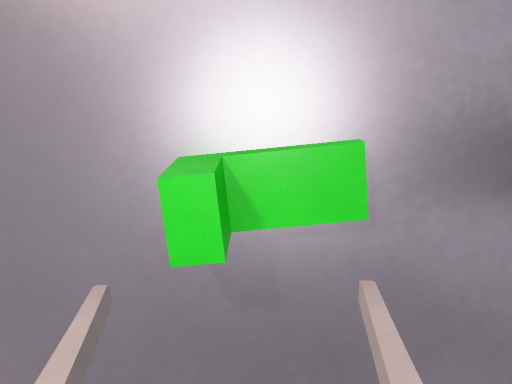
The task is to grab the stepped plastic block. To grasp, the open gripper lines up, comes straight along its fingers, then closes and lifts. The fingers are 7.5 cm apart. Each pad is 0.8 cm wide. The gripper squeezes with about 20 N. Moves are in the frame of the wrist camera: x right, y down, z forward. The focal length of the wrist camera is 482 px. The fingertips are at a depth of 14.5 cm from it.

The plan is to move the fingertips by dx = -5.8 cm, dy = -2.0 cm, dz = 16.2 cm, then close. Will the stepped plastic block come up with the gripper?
No.

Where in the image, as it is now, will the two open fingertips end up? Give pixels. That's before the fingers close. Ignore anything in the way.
[97, 207] and [214, 205]

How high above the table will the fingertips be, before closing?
3.6 cm

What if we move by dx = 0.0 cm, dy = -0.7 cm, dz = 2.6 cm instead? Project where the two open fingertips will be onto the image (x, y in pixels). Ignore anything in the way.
[132, 257] and [343, 254]

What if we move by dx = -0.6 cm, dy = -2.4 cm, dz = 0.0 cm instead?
[90, 215] and [338, 210]

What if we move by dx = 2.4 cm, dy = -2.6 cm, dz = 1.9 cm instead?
[197, 205] and [417, 201]

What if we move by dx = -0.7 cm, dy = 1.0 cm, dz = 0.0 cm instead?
[86, 327] and [334, 323]

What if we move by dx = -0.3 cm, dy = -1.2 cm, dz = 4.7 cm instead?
[137, 238] and [324, 234]

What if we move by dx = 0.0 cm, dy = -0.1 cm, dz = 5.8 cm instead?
[151, 261] and [329, 258]

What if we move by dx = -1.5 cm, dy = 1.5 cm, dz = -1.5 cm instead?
[39, 361] and [316, 357]

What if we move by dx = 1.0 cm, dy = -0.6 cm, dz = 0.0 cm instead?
[144, 273] and [393, 269]
